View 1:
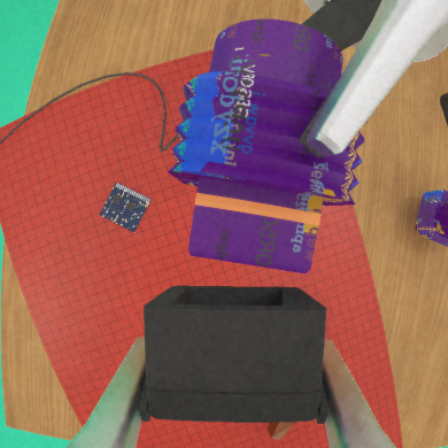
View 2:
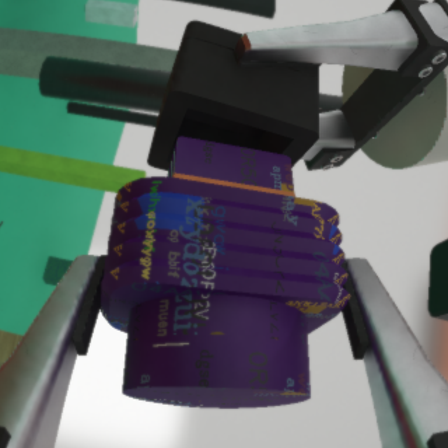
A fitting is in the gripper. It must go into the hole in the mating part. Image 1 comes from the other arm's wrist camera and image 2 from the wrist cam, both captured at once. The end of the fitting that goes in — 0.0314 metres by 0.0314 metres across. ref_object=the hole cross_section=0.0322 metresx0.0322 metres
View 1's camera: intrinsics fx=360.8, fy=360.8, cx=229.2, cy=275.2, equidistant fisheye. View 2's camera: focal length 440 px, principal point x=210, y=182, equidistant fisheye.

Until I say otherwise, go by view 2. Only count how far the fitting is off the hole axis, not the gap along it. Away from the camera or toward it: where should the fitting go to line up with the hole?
Away from it
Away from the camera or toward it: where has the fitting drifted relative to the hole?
Toward it
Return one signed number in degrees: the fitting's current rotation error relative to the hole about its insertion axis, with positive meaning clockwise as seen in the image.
-2.7
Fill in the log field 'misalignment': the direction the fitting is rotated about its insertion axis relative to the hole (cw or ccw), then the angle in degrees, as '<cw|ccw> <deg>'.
ccw 2.7
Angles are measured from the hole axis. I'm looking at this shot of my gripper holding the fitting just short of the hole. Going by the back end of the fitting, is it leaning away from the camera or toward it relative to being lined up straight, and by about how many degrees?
Toward the camera, 7.5°
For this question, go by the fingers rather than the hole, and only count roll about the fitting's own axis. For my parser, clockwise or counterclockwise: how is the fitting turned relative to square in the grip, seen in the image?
clockwise
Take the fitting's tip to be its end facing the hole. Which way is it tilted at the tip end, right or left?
left
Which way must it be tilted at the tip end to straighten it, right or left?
right
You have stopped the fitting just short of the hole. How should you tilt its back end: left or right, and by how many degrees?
Left, 6.3°
